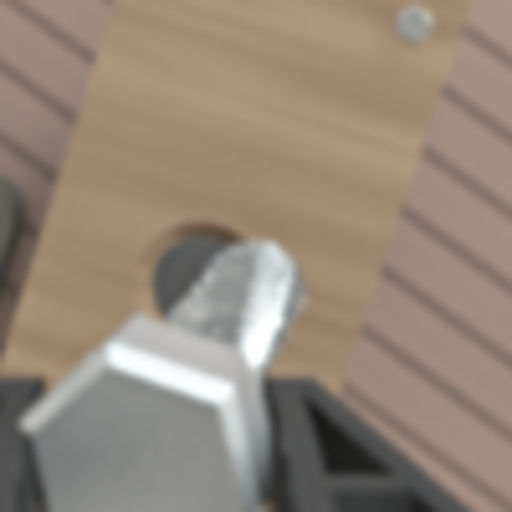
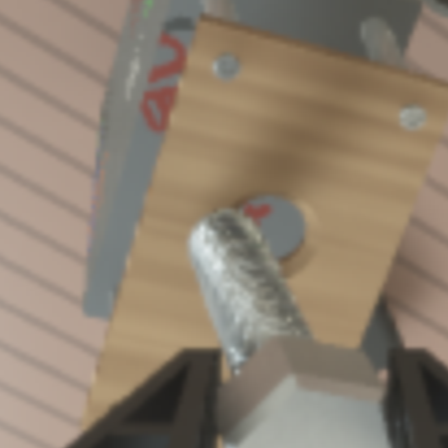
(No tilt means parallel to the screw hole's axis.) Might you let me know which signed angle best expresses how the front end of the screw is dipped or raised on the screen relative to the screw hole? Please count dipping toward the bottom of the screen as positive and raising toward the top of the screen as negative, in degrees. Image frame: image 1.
-7°
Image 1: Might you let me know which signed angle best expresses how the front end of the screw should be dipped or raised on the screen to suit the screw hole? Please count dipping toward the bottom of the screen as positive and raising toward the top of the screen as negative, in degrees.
+7°
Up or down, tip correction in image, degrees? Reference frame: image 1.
Down 7°
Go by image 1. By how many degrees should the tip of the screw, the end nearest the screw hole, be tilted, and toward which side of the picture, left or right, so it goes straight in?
6° to the left
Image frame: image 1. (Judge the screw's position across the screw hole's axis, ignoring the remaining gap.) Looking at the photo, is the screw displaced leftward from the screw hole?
No
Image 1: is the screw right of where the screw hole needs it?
yes
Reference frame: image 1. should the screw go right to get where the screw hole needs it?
no
